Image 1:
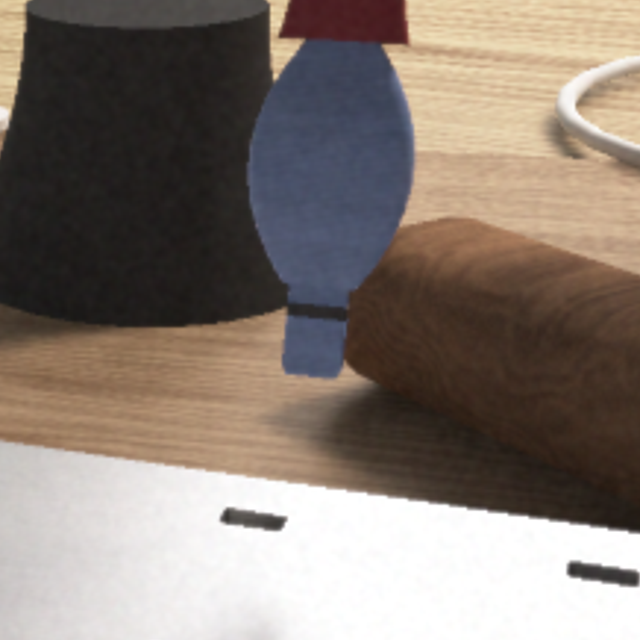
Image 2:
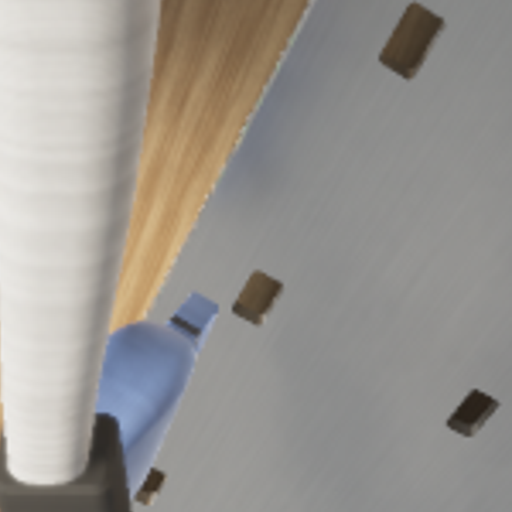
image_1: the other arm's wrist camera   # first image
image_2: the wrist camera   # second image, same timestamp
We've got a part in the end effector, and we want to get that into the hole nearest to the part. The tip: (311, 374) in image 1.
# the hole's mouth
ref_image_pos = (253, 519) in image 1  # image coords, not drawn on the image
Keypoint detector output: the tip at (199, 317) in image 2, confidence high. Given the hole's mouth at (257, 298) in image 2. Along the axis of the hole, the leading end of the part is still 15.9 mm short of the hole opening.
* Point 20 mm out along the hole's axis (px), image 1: (260, 359)
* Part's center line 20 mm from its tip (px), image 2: (132, 402)
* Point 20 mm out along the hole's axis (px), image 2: (233, 393)
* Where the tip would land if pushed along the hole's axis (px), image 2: (221, 244)
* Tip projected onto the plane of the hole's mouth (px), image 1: (304, 499)

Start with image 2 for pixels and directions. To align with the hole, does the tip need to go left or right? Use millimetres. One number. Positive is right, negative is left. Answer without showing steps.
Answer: 6.3

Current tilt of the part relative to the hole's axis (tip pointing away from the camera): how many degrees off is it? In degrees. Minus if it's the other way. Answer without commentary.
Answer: 3

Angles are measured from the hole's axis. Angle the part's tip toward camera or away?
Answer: toward

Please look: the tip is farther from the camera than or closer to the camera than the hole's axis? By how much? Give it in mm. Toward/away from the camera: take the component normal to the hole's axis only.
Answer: Closer, 6.0 mm

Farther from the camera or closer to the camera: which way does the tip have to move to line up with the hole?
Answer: Farther

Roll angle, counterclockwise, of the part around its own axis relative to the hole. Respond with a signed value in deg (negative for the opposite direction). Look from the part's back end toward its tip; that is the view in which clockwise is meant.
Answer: 5

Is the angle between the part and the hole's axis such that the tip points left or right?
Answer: Right

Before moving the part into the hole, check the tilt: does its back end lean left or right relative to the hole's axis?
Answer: Left
